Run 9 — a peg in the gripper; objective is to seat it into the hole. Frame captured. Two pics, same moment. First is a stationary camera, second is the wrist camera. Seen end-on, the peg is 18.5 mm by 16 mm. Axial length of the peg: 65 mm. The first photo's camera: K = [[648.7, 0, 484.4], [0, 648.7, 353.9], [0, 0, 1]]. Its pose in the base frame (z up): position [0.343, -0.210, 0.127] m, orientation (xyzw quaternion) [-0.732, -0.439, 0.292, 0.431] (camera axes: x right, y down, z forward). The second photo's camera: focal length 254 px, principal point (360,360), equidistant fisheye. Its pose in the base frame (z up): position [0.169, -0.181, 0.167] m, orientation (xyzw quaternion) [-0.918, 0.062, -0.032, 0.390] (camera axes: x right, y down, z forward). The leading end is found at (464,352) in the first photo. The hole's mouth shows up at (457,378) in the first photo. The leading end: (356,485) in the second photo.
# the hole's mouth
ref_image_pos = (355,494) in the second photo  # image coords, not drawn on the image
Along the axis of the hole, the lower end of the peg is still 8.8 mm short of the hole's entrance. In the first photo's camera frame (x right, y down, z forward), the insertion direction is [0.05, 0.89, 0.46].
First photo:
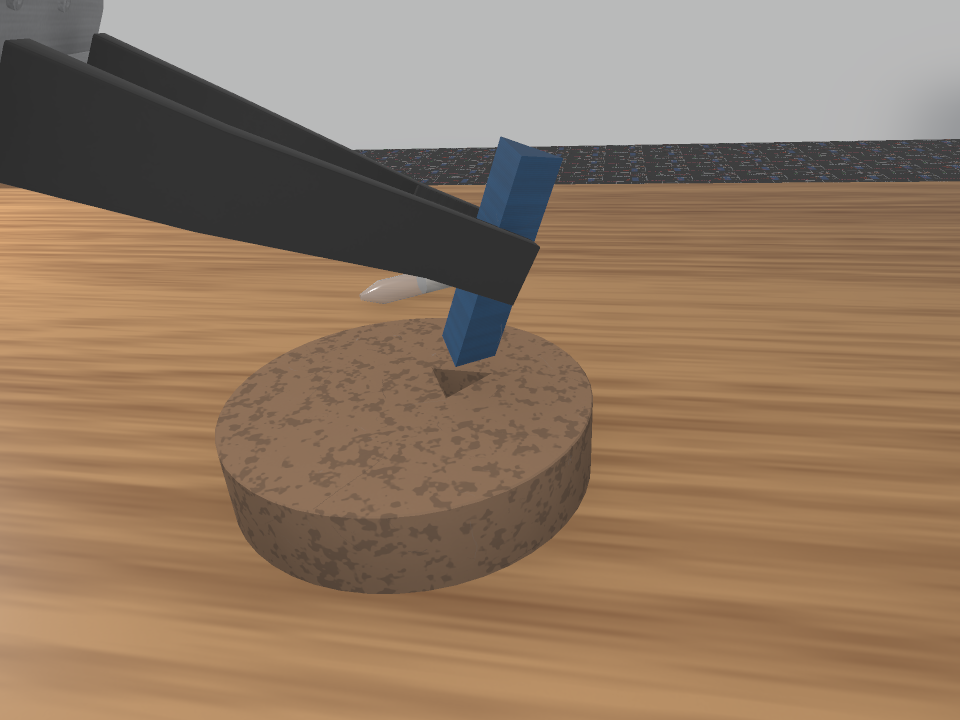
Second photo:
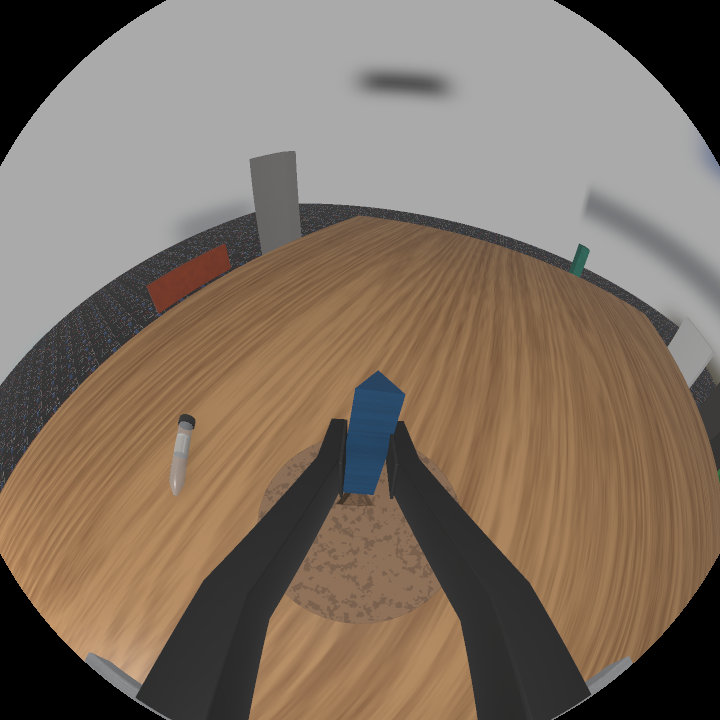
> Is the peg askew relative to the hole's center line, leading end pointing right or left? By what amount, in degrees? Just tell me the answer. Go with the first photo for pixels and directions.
Left, 19 degrees
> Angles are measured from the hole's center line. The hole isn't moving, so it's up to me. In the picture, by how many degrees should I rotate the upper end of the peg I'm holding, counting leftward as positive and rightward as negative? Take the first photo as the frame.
19°
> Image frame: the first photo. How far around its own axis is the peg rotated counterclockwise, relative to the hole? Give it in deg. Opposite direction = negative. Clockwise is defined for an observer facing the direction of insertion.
1
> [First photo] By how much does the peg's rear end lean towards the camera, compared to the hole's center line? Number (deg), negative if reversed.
4
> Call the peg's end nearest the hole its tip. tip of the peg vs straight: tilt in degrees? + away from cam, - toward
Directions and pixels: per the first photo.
+4°
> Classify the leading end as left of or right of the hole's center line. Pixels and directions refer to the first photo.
Right
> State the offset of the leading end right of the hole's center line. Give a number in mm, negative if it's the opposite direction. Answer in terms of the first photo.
2.8
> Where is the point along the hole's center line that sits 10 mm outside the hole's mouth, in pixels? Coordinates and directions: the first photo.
(455,350)
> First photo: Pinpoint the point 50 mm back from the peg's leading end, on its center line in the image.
(511,202)
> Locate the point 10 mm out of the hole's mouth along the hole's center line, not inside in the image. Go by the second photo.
(355,489)
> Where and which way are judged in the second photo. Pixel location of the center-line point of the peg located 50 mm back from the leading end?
(372,414)
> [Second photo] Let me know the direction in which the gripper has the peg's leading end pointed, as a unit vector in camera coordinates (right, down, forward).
[-0.15, 0.89, 0.44]
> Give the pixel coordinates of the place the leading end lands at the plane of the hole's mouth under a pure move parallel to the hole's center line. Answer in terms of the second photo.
(356,490)
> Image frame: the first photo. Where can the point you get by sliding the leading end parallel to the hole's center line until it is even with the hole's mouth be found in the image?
(466,376)
